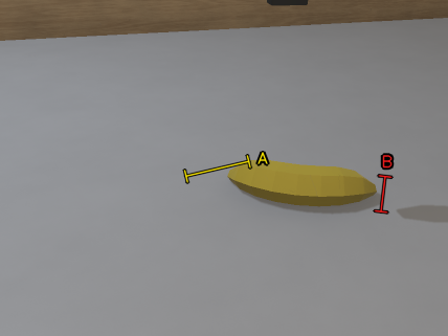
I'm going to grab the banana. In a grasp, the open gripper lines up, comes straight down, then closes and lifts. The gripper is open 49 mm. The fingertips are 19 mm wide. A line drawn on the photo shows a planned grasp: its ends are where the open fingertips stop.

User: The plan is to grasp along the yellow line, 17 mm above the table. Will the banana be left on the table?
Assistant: Yes.
